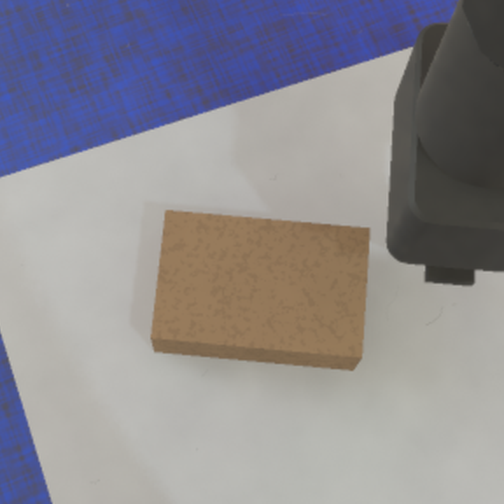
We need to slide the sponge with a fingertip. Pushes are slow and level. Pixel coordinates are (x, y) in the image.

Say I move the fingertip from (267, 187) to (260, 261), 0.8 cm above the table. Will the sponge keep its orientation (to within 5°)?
Yes.
